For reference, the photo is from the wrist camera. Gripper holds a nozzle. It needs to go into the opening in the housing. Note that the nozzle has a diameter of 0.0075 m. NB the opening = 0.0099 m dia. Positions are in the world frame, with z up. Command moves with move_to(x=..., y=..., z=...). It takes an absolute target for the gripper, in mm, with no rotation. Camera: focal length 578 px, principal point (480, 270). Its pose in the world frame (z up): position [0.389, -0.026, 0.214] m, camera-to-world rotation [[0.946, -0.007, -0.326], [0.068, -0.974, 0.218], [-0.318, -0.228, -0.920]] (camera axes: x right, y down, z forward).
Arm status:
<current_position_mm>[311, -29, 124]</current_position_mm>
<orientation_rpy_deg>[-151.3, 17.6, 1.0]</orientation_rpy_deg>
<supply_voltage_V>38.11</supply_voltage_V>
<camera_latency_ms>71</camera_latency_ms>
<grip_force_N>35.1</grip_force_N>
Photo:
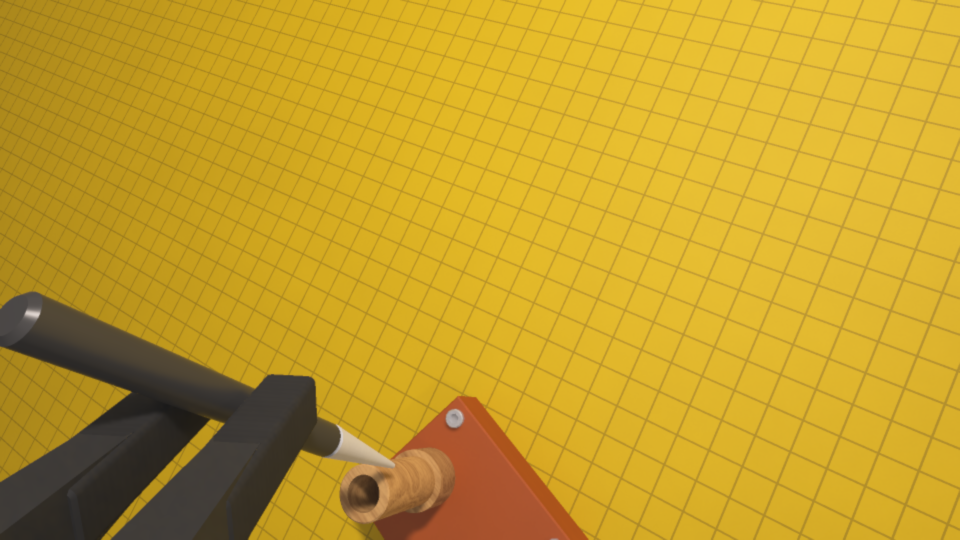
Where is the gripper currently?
[311, -29, 124]
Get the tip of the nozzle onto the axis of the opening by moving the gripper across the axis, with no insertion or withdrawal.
move_to(x=302, y=-37, z=124)
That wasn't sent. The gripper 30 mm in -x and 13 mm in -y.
move_to(x=281, y=-42, z=124)
